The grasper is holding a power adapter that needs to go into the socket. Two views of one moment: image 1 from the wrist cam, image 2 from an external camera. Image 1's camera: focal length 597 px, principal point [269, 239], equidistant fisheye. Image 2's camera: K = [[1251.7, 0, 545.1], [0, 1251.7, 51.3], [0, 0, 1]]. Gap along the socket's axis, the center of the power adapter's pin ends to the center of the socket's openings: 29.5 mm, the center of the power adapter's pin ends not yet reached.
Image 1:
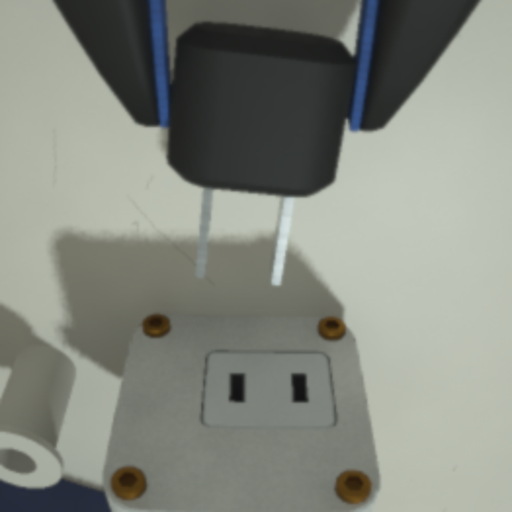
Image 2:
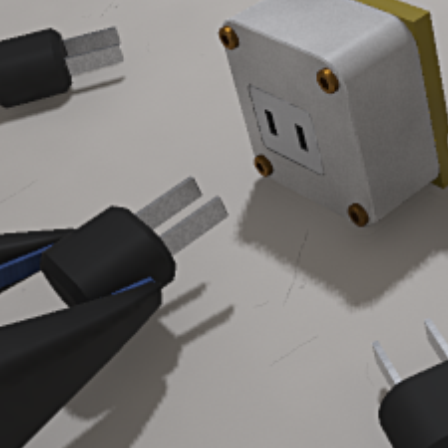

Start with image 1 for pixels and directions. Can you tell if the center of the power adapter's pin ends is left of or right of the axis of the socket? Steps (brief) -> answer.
Tip at [238, 273], socket at [268, 387]
Gap along the axis ≈ 29.5 mm
Pushed straight in, it lands at [238, 388]
Its miss has a component of 30.2 px left
Scale that way ≈ 4.91 px/mm
Offset = 30.2 / 4.91 = 6.2 mm
Final answer: Left
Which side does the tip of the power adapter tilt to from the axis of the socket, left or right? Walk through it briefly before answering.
Tip at [238, 273]
30 mm back along its center line: [259, 102]
If it were straight, that would be at [238, 108]
The difference has a component of 20.0 px right
At about 6.74 px/mm, that's 20.0 / 6.74 = 3.0 mm
Its tail end leans asin(3.0 / 30) = 6° that way, so its tip points left
Final answer: Left
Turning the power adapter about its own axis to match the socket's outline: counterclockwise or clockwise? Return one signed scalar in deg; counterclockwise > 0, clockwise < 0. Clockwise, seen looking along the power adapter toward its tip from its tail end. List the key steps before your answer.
Across its tip, its midline runs from [196, 269] to [279, 277]
Matched to the socket, that would run from [196, 269] to [279, 277]
So it's rolled about 0°
Final answer: 0
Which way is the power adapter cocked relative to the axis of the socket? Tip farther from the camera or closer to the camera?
Closer
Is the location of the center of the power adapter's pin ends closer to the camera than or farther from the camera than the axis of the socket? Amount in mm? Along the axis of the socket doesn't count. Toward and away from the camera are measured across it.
0.4 mm closer
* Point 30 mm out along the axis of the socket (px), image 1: [273, 270]
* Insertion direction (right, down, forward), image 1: [-0.03, 0.83, 0.56]
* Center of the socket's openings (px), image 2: [286, 130]
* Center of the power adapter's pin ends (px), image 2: [210, 195]
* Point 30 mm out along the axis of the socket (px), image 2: [194, 188]
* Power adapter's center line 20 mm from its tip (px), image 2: [141, 243]
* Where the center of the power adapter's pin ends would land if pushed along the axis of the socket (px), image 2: [300, 136]
